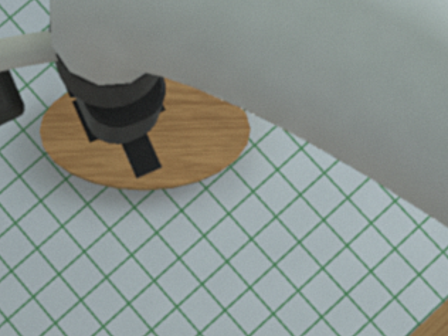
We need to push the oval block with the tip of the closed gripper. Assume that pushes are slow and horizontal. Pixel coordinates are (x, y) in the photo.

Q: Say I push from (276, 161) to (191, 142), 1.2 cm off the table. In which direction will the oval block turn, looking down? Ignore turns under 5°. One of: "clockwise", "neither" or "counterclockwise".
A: neither

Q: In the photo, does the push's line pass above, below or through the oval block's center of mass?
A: Through it

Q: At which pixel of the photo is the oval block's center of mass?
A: (144, 131)
